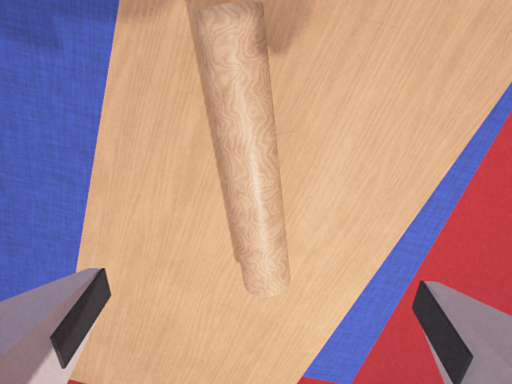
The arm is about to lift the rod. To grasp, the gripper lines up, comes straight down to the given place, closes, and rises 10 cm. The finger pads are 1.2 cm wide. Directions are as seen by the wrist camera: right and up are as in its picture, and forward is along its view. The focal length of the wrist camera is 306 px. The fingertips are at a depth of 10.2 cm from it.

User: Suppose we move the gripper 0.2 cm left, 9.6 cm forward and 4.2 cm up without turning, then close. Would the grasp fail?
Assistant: Yes

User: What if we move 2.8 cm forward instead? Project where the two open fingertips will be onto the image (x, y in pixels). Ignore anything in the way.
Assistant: [140, 262] and [380, 271]

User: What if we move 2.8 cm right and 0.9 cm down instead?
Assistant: [192, 309] and [501, 322]
